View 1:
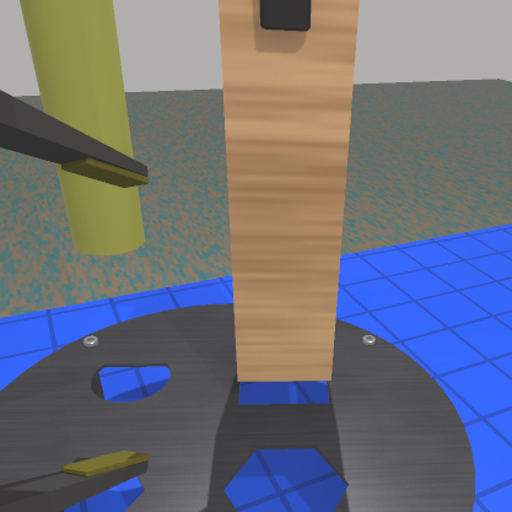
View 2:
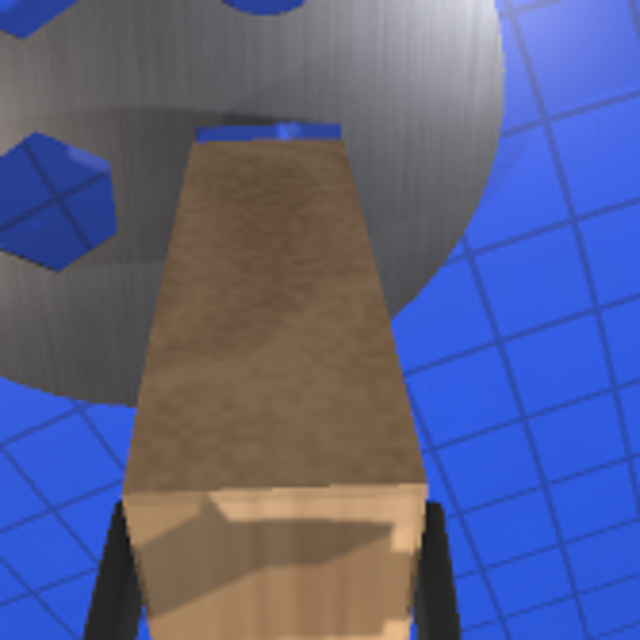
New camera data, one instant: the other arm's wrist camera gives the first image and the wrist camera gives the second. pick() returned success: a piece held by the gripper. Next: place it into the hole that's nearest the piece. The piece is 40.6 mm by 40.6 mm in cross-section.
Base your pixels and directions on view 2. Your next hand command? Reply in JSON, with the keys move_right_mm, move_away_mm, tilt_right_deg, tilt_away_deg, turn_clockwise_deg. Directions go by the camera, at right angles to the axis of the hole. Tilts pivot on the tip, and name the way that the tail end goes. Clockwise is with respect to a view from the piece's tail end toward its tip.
{"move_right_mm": 0.2, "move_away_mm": -0.1, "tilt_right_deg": 0, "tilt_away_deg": 0, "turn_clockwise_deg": 0}
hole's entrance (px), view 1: (283, 375)
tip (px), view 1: (284, 355)
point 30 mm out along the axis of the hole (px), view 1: (284, 322)
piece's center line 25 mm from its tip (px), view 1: (284, 309)
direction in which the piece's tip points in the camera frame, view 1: [-0.05, 0.83, 0.56]
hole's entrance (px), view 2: (269, 189)
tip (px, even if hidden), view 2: (269, 204)
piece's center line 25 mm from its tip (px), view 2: (269, 239)
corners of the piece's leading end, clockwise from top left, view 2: (197, 145), (338, 141), (335, 262), (205, 266)
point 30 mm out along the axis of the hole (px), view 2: (270, 229)
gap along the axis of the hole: 12.0 mm
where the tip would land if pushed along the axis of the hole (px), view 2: (268, 189)
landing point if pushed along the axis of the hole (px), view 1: (283, 375)
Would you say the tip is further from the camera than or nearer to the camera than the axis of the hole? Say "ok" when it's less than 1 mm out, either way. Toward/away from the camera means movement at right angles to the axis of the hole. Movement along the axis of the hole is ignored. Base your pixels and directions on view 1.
ok
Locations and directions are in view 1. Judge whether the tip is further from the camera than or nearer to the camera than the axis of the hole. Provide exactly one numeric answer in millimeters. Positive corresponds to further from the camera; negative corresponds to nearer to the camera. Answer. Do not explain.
-0.2
